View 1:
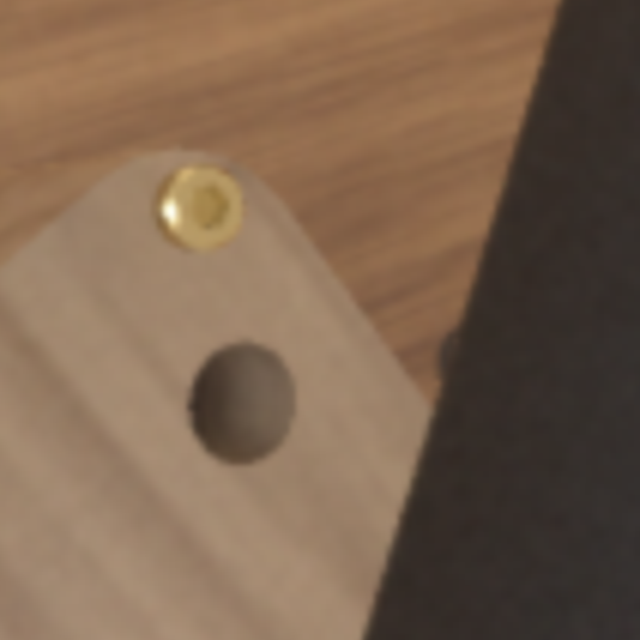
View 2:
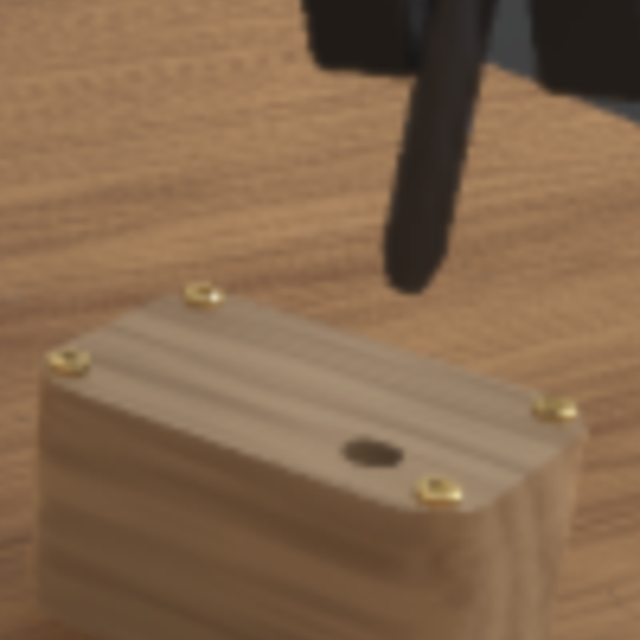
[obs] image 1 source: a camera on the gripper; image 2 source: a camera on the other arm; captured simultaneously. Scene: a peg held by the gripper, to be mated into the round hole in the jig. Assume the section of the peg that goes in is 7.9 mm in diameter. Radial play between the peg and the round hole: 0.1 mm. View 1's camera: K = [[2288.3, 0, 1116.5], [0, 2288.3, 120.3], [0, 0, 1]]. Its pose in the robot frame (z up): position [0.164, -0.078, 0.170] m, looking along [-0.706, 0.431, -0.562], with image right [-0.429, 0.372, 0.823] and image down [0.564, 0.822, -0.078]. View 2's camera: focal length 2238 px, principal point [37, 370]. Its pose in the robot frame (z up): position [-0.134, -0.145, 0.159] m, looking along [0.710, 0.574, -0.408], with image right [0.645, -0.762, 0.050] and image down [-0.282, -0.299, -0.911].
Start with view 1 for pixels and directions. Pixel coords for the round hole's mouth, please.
[243, 403]
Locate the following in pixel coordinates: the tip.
[469, 364]
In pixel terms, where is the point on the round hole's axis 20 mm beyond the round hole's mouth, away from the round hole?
[440, 400]
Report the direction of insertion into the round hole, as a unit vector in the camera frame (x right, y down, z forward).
[-0.82, 0.08, 0.56]
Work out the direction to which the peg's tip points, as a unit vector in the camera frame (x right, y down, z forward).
[-0.80, 0.13, 0.59]
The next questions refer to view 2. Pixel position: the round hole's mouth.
[371, 453]
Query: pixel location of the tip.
[406, 286]
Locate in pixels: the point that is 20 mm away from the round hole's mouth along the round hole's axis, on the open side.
[389, 308]
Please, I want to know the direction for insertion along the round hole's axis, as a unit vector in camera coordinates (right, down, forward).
[-0.05, 0.91, 0.41]
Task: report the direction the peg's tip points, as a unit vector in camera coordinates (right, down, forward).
[-0.10, 0.89, 0.45]
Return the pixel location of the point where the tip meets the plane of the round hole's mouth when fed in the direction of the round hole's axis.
[384, 460]
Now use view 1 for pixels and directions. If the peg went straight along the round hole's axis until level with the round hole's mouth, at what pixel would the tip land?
[231, 370]
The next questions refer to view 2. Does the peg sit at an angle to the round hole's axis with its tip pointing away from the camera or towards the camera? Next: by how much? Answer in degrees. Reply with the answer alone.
Away, 2 deg
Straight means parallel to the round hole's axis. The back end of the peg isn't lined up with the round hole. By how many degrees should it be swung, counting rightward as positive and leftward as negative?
-3°
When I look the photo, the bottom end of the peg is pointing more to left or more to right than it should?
left
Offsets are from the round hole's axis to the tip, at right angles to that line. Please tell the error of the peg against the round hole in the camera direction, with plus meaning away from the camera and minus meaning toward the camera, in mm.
-2 mm
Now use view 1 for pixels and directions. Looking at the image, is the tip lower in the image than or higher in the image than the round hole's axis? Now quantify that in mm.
Higher, 2 mm
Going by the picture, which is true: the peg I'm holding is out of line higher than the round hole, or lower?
higher
